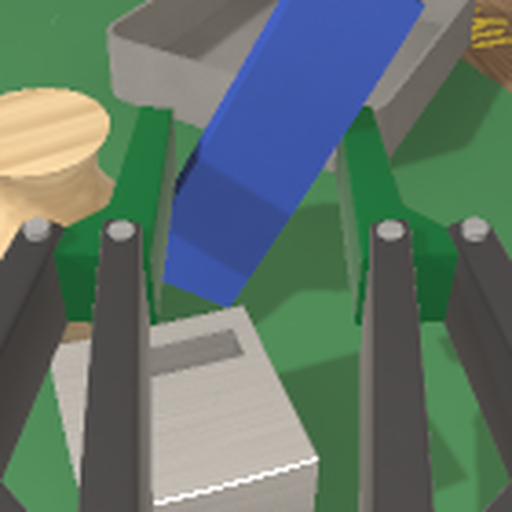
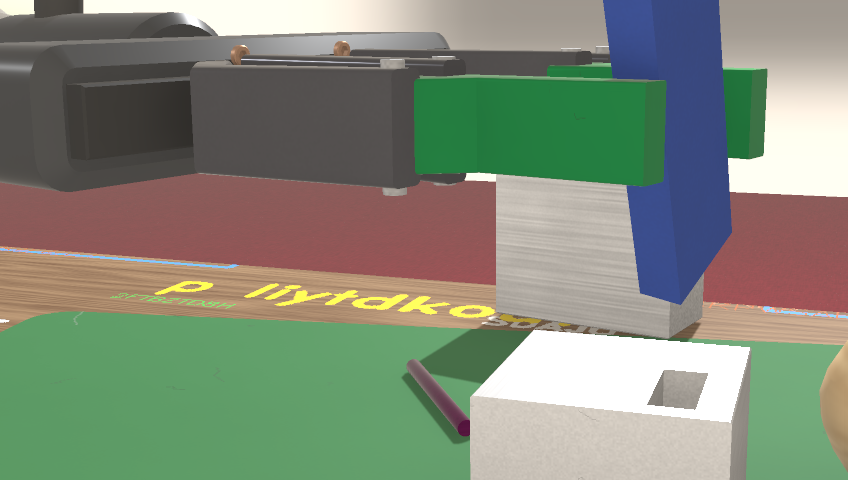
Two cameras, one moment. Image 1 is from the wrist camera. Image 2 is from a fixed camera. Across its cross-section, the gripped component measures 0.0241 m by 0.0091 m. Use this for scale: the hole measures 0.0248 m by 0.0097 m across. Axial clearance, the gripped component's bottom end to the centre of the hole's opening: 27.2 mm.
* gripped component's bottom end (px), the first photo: (182, 277)
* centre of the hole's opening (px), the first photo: (191, 353)
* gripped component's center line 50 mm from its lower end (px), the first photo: (289, 106)
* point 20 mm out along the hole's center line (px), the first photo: (187, 299)
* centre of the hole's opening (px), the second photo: (678, 388)
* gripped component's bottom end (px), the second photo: (686, 262)
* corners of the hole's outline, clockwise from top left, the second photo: (663, 369), (708, 373), (695, 409), (646, 404)
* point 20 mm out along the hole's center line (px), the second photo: (681, 296)
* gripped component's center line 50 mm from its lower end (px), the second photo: (668, 54)
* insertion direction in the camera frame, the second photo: [0.01, 0.98, 0.20]
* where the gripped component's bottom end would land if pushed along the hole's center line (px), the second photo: (682, 387)
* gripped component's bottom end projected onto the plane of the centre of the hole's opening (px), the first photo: (188, 351)
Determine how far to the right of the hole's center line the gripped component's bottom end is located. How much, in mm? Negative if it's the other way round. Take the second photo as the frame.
0.8
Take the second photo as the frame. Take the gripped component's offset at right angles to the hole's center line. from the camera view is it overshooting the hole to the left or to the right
to the right
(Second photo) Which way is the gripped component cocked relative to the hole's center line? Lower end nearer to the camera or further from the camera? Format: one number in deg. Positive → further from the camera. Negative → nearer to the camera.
29
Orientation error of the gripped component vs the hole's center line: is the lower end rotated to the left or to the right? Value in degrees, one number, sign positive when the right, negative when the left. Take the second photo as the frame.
5
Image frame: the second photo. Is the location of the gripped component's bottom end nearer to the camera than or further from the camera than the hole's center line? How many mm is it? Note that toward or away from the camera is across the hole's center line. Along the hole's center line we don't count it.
further, 0.5 mm
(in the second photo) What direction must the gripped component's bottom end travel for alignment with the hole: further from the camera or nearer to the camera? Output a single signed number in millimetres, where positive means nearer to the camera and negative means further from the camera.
0.5
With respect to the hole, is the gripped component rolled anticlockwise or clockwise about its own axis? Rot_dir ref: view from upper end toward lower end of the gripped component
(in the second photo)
clockwise
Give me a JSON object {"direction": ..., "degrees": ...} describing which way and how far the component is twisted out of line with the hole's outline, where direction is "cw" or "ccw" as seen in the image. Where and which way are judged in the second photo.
{"direction": "cw", "degrees": 19}
